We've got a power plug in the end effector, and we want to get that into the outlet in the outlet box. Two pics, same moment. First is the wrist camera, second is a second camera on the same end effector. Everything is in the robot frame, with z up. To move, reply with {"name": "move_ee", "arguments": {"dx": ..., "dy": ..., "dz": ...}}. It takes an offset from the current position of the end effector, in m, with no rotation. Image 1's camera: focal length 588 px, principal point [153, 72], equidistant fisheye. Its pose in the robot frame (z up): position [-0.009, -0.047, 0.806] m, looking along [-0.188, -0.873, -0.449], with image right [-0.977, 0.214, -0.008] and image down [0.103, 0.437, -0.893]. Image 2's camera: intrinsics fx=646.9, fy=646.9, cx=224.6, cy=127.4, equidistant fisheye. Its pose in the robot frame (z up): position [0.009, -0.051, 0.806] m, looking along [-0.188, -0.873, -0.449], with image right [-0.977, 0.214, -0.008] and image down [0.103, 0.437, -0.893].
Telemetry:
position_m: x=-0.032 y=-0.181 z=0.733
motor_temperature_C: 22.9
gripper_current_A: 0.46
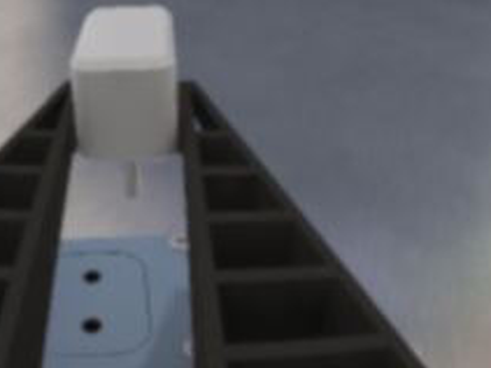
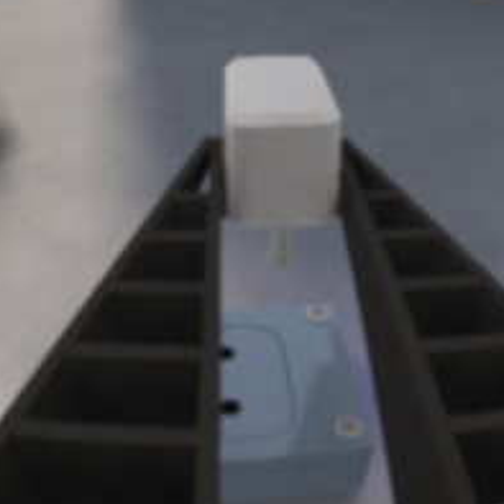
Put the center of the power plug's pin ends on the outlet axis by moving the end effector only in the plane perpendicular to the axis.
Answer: {"name": "move_ee", "arguments": {"dx": 0.015, "dy": 0.012, "dz": 0.000}}

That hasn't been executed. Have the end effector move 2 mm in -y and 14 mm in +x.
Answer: {"name": "move_ee", "arguments": {"dx": 0.014, "dy": -0.002, "dz": 0.000}}

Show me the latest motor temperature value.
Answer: 22.9 C
